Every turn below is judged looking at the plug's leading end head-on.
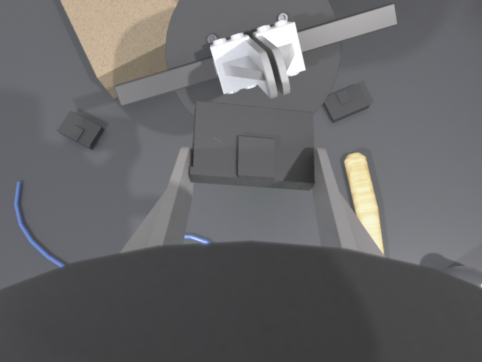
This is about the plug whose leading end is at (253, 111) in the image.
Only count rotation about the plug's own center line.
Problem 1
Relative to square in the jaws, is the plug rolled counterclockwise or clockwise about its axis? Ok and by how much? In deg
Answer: 11.7° counterclockwise
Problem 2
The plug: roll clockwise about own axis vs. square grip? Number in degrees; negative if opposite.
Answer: -11.7
